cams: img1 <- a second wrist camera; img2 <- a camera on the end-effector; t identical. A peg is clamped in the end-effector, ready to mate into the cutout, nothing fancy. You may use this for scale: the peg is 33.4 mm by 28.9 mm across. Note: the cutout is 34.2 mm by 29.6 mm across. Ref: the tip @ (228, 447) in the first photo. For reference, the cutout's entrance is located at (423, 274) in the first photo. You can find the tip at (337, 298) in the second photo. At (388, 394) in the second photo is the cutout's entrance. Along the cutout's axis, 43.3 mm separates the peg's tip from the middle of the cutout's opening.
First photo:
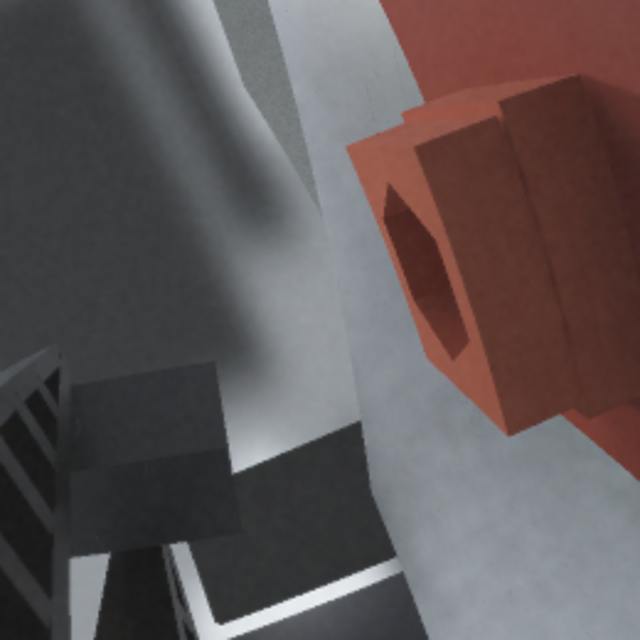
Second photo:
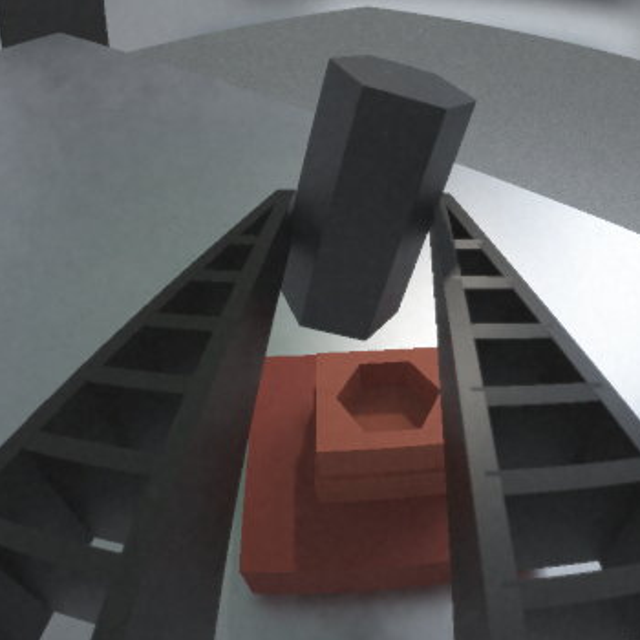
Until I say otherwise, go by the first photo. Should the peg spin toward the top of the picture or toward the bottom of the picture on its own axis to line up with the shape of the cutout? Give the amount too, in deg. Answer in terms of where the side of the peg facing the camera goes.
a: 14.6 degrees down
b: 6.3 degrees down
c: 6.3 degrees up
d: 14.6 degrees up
c

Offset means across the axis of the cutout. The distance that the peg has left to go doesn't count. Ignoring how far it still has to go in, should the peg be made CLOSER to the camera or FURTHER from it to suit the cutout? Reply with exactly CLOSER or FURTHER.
CLOSER

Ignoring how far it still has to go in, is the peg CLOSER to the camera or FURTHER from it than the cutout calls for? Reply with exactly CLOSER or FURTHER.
FURTHER

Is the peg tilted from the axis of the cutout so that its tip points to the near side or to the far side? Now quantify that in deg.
far side, 5.5 degrees

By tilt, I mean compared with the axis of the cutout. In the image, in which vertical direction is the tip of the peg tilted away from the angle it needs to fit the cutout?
Down
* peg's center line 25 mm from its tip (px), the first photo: (90, 469)
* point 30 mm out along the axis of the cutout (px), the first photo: (265, 341)
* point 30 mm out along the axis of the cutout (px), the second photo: (389, 326)
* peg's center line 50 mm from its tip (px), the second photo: (389, 125)
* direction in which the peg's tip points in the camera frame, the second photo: [-0.29, 0.84, 0.46]
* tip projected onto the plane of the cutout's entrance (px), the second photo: (344, 402)
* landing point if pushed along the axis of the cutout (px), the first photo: (452, 351)
